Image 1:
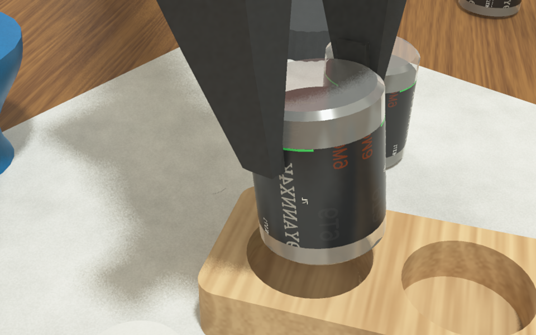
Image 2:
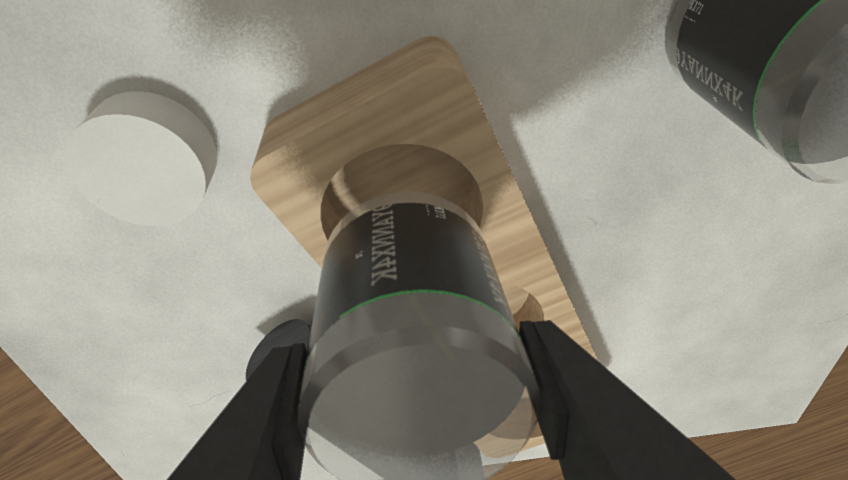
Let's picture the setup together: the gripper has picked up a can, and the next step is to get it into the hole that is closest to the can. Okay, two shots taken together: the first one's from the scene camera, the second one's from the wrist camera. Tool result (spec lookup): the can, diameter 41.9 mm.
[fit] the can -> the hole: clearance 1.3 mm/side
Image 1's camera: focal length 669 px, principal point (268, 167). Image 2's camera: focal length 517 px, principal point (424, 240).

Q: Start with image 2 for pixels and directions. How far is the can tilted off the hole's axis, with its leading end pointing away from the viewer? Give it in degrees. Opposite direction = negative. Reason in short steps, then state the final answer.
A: Leading end at (406, 262)
50 mm back along its center line: (420, 415)
If it were straight, that would be at (424, 440)
The difference has a component of 22.8 px toward the viewer
At about 3.1 px/mm, that's 22.8 / 3.1 = 7.4 mm
Its tail end leans asin(7.4 / 50) = 9° that way, so its leading end points away from the viewer
Final answer: 9
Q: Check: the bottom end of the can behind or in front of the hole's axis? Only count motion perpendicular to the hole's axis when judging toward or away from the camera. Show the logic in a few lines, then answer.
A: Image 2: leading end at (406, 262), hole at (402, 216)
Image 1: leading end at (322, 229), hole at (309, 251)
Let g be the gap along the axis, d the offset away from image 2's camera, and s the offset to the right in image 2
s ≈ -0.3 mm
In image 2 it looks 11.7 mm out along the axis: 0.59 g + 0.81 d = 11.7
In image 1 it looks 7.8 mm out along the axis: 0.73 g - 0.38 d + 0.57 s = 7.8
Solving: g = 13.4 mm, d = 4.7 mm
Final answer: Behind
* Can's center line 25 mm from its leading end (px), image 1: (318, 164)
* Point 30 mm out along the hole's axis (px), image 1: (314, 183)
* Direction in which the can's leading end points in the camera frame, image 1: [0.10, 0.86, 0.51]
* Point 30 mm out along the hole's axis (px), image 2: (411, 293)
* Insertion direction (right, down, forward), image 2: [-0.09, -0.62, 0.78]
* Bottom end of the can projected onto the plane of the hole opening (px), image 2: (403, 230)
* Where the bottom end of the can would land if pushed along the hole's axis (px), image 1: (320, 258)
